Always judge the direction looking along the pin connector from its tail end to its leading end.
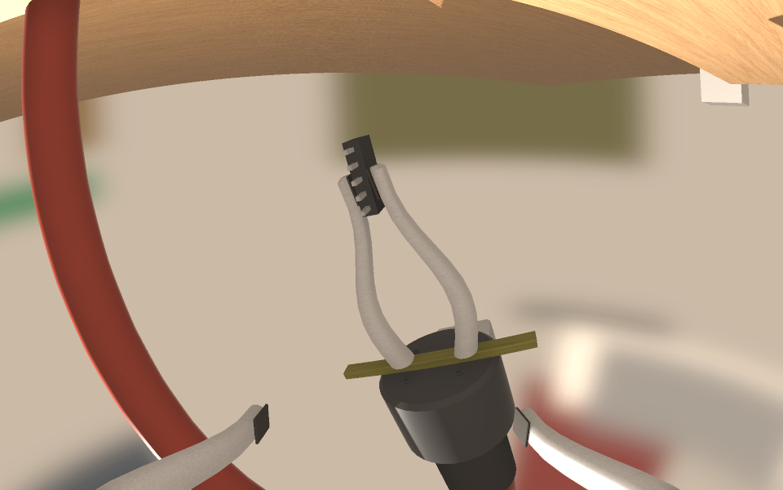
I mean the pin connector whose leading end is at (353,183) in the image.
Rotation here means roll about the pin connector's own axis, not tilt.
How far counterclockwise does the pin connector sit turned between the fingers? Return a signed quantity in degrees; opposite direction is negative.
6.5

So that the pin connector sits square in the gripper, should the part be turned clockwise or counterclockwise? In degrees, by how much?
6.5 degrees clockwise
